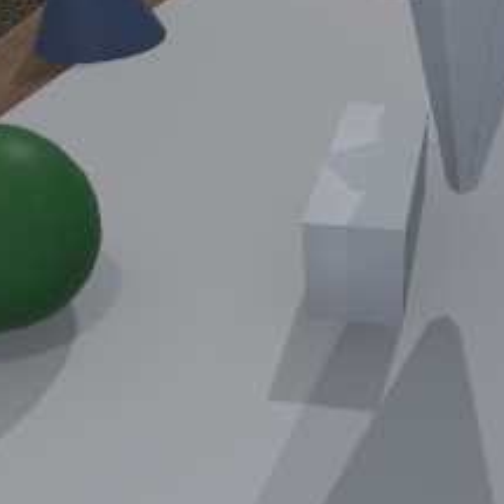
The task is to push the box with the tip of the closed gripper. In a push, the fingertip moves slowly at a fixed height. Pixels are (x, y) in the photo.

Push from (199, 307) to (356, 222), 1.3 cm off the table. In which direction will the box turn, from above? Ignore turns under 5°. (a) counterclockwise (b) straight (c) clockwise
a
